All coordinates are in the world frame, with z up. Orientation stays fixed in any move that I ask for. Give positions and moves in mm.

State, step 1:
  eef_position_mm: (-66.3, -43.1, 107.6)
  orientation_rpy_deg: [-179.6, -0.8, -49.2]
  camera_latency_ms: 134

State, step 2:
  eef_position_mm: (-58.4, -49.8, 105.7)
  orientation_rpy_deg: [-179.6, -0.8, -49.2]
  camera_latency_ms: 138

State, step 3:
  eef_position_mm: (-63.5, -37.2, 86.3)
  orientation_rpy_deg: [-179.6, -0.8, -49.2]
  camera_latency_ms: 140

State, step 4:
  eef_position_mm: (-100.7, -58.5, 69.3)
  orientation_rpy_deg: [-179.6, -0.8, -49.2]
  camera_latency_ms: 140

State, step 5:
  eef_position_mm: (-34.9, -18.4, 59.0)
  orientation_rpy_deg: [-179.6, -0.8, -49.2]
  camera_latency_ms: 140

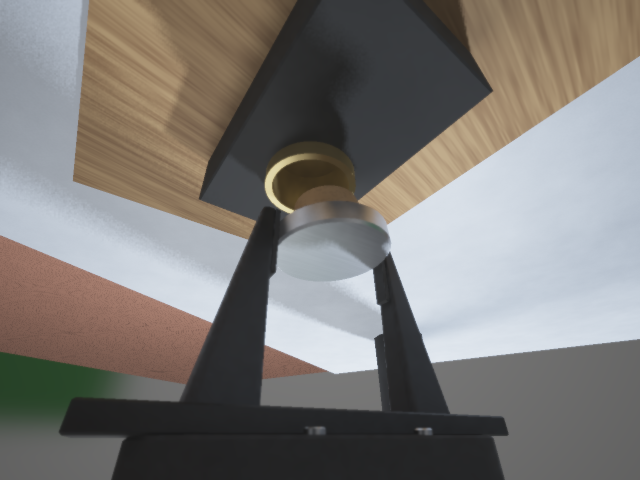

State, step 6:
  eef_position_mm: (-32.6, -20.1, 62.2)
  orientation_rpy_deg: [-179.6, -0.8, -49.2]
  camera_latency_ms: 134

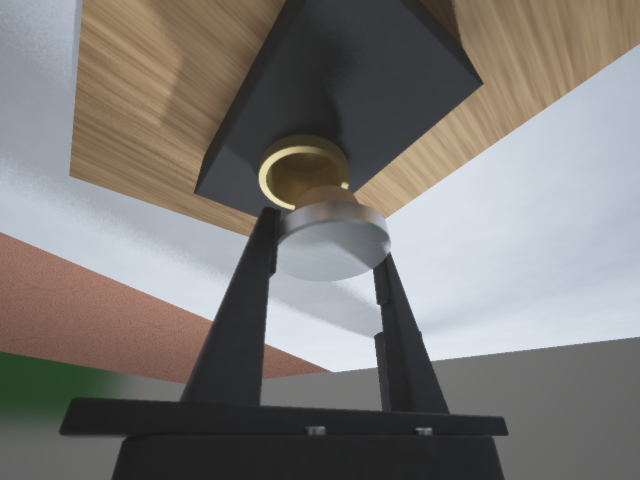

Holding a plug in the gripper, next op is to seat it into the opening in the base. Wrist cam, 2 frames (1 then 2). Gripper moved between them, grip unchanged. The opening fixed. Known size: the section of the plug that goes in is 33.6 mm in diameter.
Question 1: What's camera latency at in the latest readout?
134 ms
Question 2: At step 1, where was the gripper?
(-66.3, -43.1, 107.6)
